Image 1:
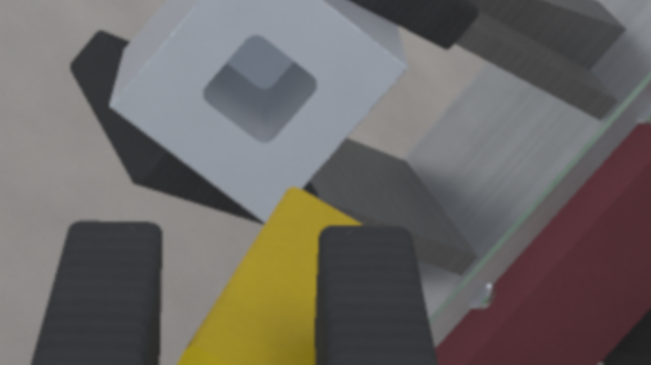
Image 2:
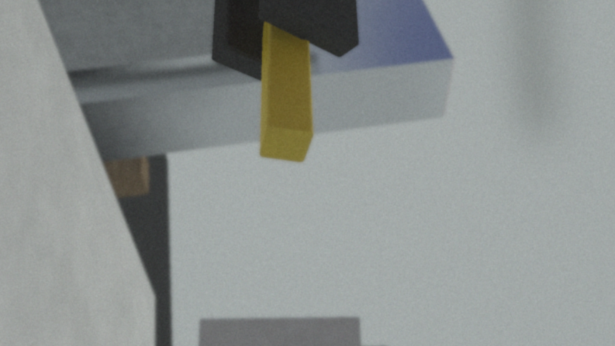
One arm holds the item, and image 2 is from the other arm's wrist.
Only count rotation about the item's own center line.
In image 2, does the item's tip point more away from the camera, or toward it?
toward

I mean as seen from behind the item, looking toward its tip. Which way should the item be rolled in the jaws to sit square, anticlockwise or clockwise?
anticlockwise

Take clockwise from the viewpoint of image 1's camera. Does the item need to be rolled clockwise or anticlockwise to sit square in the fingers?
anticlockwise
